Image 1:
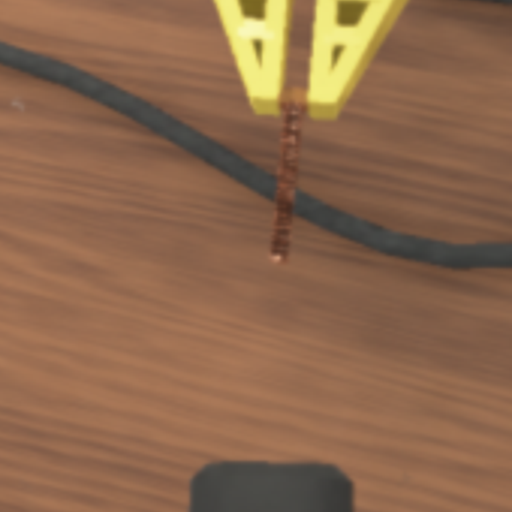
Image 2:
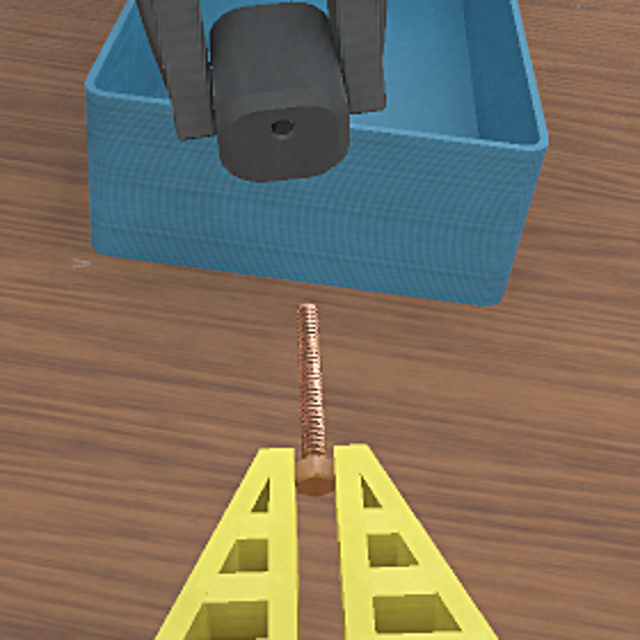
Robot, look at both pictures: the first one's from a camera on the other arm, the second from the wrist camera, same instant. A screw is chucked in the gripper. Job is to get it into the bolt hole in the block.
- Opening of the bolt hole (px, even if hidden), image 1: [274, 465]
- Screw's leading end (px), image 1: [278, 261]
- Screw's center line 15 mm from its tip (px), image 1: [288, 163]
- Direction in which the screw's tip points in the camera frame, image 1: [-0.10, 0.97, -0.24]
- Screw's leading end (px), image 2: [307, 309]
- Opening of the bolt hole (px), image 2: [282, 130]
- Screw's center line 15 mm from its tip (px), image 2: [311, 402]
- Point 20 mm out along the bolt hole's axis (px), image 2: [297, 232]
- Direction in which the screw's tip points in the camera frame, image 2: [-0.02, -0.62, 0.78]
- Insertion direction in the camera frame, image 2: [-0.11, -0.71, 0.69]
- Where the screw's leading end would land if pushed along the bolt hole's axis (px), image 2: [284, 150]
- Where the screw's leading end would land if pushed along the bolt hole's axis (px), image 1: [275, 469]

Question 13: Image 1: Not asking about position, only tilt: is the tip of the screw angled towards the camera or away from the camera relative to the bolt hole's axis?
Away

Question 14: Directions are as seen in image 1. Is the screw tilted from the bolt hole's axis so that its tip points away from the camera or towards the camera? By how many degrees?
8 degrees away

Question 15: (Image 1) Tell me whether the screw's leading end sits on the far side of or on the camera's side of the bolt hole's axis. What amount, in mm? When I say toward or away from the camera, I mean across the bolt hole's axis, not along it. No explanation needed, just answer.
4.9 mm to the far side

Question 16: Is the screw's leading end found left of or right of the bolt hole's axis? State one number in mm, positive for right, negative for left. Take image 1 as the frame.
0.2

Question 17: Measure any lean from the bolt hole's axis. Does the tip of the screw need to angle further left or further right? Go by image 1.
Further right

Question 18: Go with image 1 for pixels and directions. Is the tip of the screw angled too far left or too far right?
Too far left
